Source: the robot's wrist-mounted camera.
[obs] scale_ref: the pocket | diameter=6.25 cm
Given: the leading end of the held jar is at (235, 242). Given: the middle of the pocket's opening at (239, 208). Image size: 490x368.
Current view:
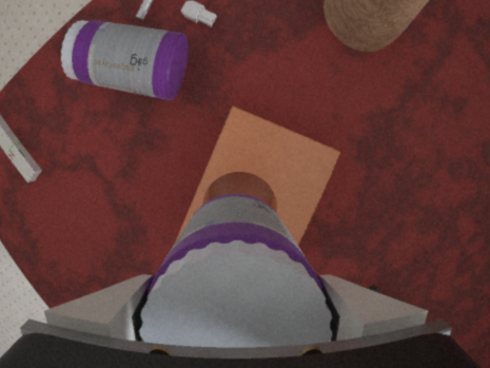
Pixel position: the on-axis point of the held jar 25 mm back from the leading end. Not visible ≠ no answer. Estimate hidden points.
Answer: (235, 255)
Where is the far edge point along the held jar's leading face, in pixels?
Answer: (230, 284)
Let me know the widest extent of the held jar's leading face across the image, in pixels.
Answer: 94
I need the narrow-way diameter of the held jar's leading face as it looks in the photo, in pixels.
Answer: 87
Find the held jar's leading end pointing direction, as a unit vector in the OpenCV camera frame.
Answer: [0.00, 0.10, 0.99]
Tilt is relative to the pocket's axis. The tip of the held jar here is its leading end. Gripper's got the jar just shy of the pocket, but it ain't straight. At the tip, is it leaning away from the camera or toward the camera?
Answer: Away
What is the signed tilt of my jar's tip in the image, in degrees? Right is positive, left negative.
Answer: -2°
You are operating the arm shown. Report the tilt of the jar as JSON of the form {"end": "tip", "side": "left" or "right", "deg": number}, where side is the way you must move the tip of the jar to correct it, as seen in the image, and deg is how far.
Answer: {"end": "tip", "side": "right", "deg": 2}
